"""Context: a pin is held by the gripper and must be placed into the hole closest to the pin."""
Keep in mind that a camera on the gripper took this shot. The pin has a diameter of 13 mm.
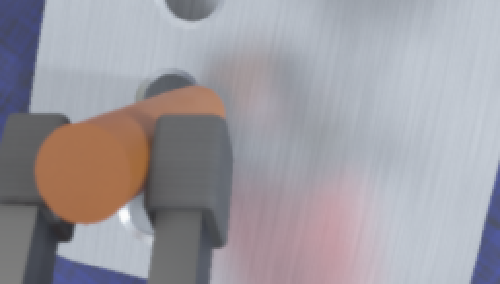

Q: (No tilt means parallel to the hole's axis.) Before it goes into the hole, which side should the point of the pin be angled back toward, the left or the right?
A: It should be angled back toward the right.
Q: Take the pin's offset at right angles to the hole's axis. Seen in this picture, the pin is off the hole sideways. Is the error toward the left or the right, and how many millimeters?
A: Toward the right, 8 mm
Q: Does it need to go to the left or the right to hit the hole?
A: left
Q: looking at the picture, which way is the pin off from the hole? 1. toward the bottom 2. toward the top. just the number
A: 1
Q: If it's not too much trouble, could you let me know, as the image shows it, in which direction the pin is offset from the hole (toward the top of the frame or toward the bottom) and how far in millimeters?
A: Toward the bottom of the frame, 1 mm
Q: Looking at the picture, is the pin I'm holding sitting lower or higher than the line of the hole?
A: lower
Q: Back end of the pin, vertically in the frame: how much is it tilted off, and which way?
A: 3°, up
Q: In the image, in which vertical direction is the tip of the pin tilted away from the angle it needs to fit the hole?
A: Down
